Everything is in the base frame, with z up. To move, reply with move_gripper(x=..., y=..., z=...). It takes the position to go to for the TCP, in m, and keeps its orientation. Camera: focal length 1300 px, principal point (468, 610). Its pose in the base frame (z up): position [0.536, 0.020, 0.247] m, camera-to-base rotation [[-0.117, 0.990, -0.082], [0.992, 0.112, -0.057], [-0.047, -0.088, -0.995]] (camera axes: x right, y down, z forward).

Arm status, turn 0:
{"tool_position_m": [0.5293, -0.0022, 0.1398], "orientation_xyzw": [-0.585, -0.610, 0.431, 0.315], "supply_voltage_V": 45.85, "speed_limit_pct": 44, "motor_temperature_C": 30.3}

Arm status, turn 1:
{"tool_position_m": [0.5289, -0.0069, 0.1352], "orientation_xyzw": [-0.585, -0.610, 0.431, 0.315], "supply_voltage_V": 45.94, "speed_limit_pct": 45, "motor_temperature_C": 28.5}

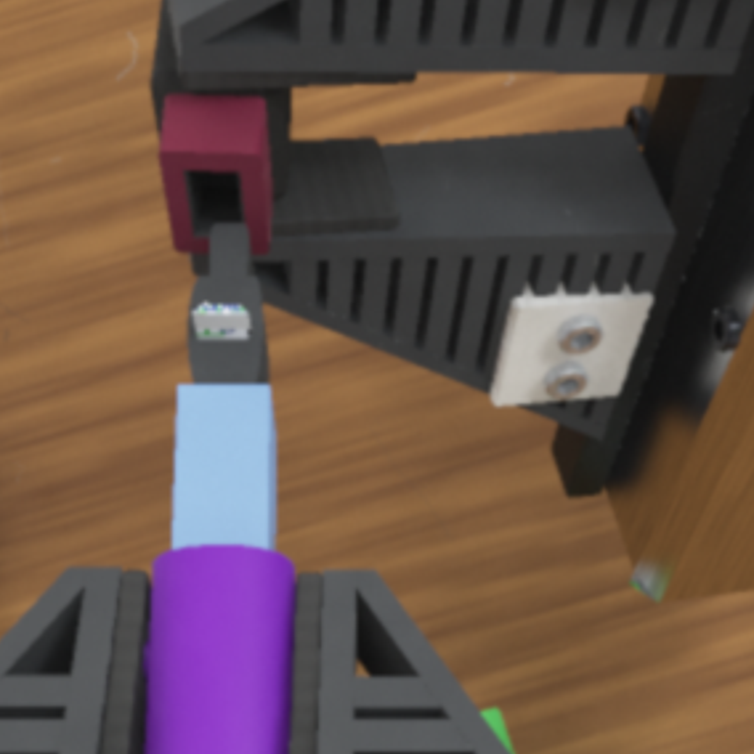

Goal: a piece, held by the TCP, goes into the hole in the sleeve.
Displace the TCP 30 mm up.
move_gripper(x=0.5289, y=-0.0069, z=0.1652)

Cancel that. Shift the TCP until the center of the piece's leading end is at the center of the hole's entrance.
move_gripper(x=0.5268, y=-0.0080, z=0.1384)

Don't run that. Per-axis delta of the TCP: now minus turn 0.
[-0.0004, -0.0047, -0.0046]
